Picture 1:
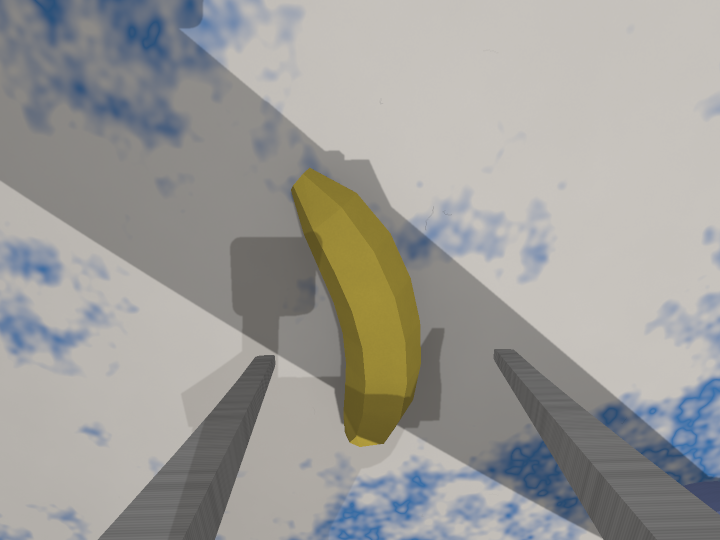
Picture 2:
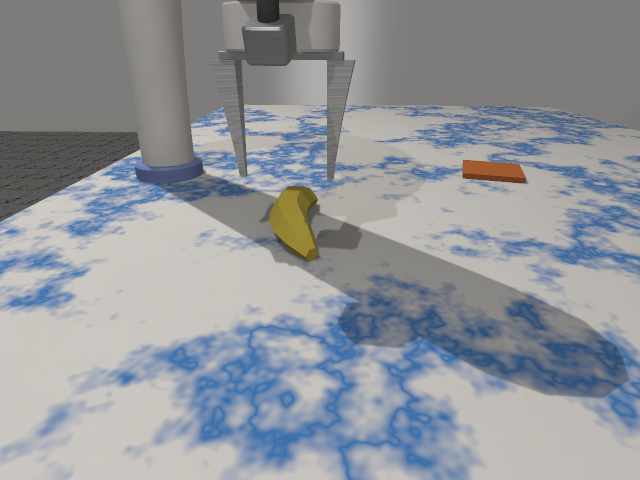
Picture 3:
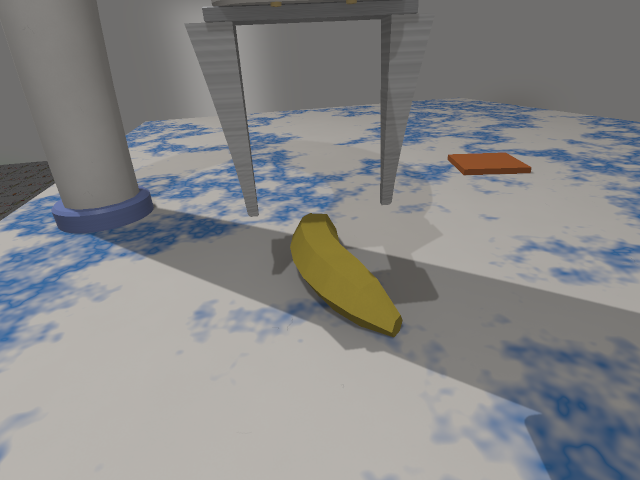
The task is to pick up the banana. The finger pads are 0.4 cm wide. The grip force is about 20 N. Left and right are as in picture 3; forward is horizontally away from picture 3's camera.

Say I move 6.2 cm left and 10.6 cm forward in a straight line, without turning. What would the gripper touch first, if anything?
Nothing
